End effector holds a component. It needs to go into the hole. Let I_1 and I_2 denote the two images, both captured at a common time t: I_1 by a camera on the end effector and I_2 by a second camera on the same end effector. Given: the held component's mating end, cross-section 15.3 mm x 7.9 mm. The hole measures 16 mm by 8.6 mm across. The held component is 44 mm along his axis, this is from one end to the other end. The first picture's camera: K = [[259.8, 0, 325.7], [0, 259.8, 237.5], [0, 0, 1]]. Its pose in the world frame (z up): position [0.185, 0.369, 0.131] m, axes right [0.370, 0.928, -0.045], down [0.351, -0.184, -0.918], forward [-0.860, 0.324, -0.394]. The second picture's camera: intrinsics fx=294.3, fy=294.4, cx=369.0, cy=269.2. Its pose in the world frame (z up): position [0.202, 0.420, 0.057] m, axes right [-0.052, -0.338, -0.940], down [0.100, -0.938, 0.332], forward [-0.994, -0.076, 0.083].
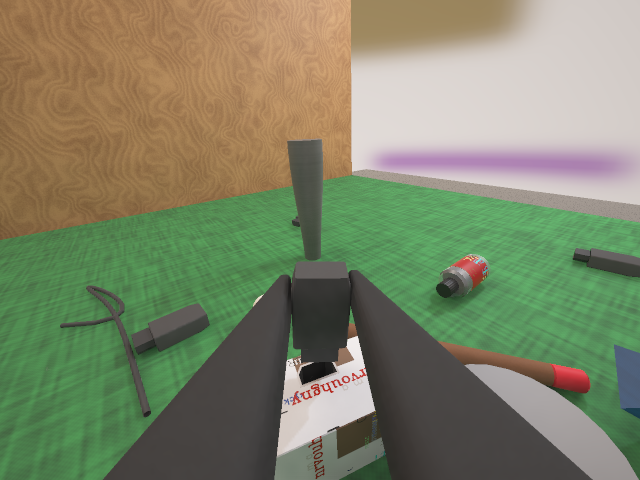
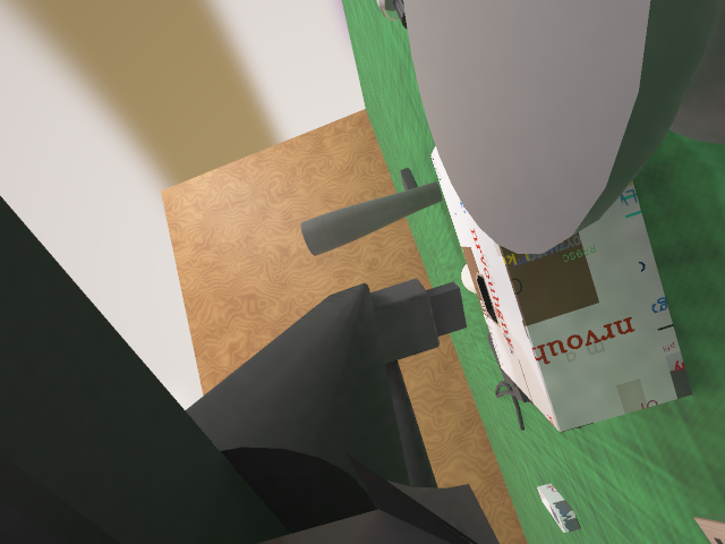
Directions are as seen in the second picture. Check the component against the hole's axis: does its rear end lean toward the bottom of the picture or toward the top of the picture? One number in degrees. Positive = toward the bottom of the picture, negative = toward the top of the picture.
-1

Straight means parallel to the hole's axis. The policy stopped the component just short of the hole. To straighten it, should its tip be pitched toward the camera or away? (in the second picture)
Its tip should be pitched toward the camera.

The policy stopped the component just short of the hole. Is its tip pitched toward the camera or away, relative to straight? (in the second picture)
Its tip is pitched away from the camera.

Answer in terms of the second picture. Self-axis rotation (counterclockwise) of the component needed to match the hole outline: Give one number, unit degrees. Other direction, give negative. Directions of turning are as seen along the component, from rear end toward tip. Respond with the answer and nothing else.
18

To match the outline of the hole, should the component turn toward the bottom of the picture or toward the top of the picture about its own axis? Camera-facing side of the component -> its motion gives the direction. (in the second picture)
up

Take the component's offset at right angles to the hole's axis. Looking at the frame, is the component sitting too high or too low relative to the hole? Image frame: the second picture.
Too high
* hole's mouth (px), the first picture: [316, 370]
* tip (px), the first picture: [319, 354]
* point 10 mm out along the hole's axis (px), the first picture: [315, 353]
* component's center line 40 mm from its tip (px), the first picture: [321, 278]
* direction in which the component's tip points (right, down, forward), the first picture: [-0.03, 0.89, 0.46]
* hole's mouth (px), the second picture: [486, 298]
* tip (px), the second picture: [458, 302]
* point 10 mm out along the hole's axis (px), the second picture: [457, 308]
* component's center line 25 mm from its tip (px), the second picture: [386, 325]
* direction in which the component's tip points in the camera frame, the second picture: [0.95, -0.30, 0.01]
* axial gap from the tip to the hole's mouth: 8.9 mm
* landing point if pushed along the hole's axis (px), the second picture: [484, 293]
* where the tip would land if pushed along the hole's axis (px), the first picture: [320, 369]

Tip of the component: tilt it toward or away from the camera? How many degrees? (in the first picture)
Toward, 4°

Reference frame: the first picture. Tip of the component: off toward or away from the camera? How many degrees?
Away, 4°
